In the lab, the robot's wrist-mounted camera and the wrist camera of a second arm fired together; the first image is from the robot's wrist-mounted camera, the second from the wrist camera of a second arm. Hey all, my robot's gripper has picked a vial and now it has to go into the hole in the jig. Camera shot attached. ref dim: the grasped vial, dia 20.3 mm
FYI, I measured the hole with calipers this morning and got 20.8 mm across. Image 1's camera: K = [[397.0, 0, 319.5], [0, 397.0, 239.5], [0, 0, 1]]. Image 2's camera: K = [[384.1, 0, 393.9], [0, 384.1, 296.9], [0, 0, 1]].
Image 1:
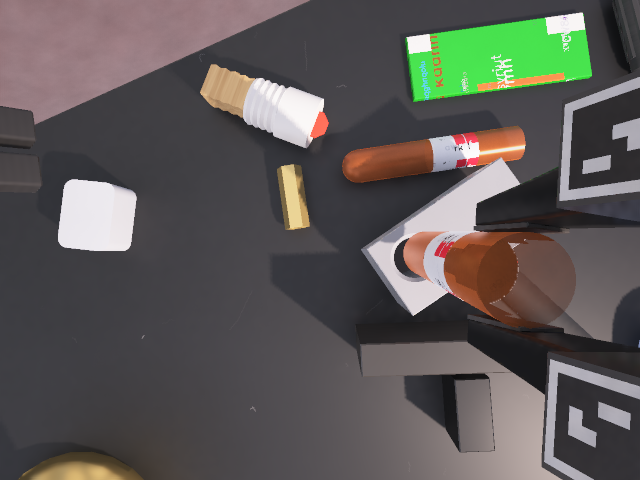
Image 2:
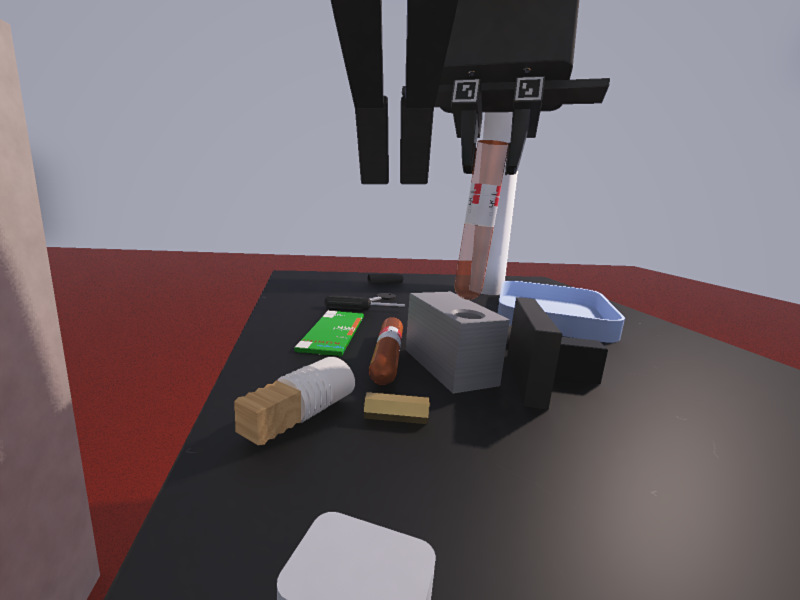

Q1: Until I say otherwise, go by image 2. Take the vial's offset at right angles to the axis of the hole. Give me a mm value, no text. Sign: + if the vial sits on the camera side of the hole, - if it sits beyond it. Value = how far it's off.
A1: -1.0
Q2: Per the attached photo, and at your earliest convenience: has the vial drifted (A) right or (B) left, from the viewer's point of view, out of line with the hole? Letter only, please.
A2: B
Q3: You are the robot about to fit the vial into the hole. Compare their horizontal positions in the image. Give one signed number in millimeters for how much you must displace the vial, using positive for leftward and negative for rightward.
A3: -2.7 mm
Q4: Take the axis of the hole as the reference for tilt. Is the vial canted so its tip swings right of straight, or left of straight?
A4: Left
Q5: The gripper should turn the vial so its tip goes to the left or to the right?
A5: So the tip goes to the right.
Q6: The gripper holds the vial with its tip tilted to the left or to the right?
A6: The tip is tilted to the left.
